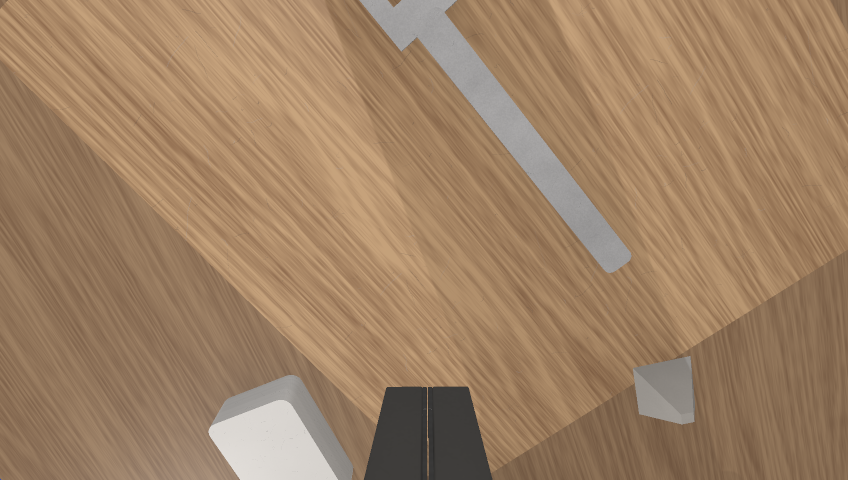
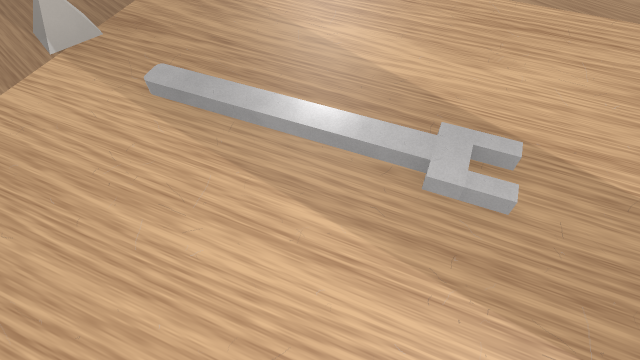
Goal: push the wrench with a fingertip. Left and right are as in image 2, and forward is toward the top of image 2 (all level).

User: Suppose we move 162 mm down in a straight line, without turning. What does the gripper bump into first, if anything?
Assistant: Nothing
